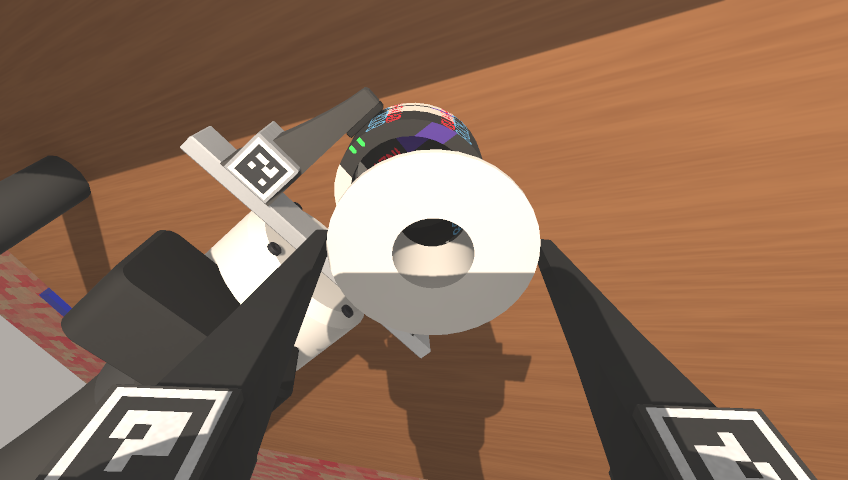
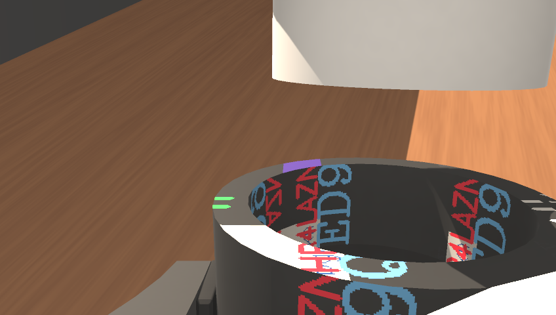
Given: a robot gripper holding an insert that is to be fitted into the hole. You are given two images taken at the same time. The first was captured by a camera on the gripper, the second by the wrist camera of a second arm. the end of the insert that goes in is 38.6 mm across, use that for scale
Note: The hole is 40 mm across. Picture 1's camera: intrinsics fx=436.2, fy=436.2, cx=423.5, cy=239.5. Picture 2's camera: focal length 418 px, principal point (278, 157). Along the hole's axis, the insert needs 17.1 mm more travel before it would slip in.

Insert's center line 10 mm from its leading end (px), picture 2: (403, 10)
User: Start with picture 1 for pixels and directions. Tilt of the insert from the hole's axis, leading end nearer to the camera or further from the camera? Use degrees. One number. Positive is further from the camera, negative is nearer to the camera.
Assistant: -0.9
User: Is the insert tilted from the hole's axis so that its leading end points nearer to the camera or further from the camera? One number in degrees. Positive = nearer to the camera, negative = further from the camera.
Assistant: 0.9
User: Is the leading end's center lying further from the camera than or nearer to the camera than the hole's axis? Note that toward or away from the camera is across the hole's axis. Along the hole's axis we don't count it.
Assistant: Nearer
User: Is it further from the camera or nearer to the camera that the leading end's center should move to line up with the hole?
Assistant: Further
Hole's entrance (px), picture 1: (412, 197)
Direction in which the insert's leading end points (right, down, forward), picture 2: [-0.01, 0.97, 0.25]
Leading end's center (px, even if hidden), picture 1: (432, 216)
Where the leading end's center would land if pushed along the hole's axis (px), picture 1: (431, 192)
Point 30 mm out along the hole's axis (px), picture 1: (408, 243)
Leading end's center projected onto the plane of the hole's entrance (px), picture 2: (391, 185)
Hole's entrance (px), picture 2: (382, 197)
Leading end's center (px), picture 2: (398, 79)
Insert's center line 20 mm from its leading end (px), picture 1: (433, 253)
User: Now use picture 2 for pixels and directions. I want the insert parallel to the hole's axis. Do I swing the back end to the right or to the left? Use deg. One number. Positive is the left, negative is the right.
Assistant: 1.0
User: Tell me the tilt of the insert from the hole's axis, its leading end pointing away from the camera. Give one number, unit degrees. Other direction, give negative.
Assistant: 0.1
